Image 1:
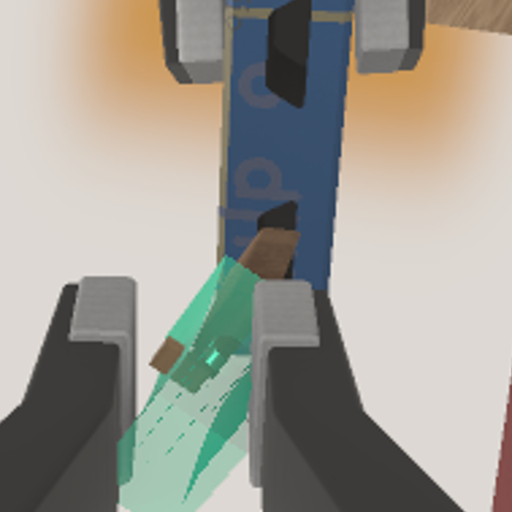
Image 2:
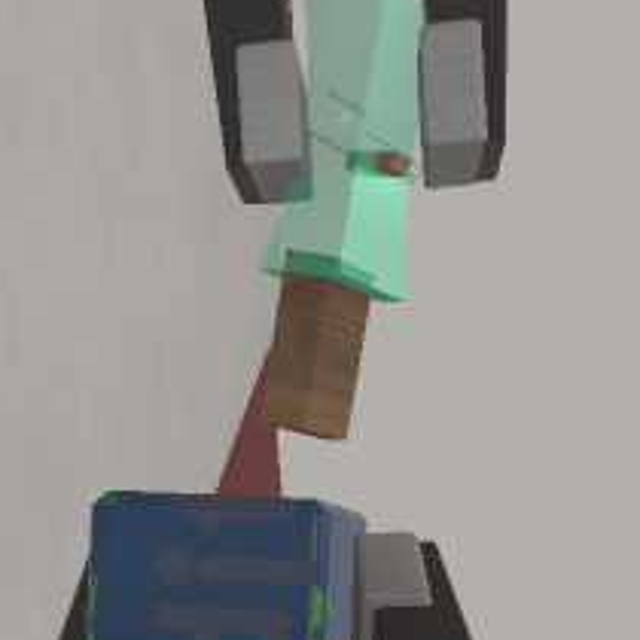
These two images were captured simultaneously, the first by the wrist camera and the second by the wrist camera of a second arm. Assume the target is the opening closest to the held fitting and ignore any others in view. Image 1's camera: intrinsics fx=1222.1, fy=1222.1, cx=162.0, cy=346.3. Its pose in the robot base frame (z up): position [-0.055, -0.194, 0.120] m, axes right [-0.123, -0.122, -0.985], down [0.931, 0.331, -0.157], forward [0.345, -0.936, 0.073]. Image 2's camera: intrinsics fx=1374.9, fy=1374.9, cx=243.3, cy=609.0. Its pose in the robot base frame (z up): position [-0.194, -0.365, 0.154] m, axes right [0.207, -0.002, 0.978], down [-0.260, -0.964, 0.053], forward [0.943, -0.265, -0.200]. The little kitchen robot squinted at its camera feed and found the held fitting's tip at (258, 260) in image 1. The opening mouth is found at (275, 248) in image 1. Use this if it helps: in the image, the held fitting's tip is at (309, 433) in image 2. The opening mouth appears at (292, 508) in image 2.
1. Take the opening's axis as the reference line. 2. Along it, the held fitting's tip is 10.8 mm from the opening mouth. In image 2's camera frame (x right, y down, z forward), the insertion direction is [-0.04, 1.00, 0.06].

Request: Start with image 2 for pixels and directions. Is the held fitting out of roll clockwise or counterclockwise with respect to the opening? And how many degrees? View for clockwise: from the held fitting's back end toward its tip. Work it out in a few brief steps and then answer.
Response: Across its tip, its midline runs from (293, 432) to (325, 435)
Matched to the opening, that would run from (290, 430) to (328, 436)
So it's rolled about 30° clockwise
=> Clockwise, 30°

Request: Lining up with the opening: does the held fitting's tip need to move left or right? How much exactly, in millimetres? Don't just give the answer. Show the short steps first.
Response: Tip at (309, 433), opening at (292, 508)
Gap along the axis ≈ 10.8 mm
Pushed straight in, it lands at (305, 508)
Its miss has a component of 13.3 px right
Scale that way ≈ 6.88 px/mm
Offset = 13.3 / 6.88 = 1.9 mm
=> Left, 1.9 mm

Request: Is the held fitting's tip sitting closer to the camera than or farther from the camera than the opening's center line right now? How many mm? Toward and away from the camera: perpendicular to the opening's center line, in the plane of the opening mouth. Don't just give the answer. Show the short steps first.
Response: Image 2: tip at (309, 433), opening at (292, 508)
Image 1: tip at (258, 260), opening at (275, 248)
Let g be the gap along the axis, d the offset away from image 2's camera, and s the offset to the right in image 2
s ≈ 1.9 mm
In image 2 it looks 10.8 mm out along the axis: 1.0 g - 0.01 d = 10.8
In image 1 it looks 2.3 mm out along the axis: 0.45 g + 0.88 d + 0.14 s = 2.3
Solving: g = 10.8 mm, d = -3.2 mm
=> Closer, 3.2 mm

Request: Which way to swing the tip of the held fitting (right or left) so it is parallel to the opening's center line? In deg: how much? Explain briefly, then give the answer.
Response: Tip at (309, 433)
50 mm back along its center line: (368, 81)
If it were straight, that would be at (325, 78)
The difference has a component of 42.8 px right
At about 7.09 px/mm, that's 42.8 / 7.09 = 6.0 mm
Its back end leans asin(6.0 / 50) = 7° that way, so its tip points left
=> Right, 7°
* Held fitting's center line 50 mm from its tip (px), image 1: (184, 425)
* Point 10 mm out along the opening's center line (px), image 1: (271, 274)
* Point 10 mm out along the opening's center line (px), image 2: (295, 440)
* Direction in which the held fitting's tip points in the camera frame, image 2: [-0.16, 0.98, 0.08]
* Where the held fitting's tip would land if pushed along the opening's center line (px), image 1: (263, 232)

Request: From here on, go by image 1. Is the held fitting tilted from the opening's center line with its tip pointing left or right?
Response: Right

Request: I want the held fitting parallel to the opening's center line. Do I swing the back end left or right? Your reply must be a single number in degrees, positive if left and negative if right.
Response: -7
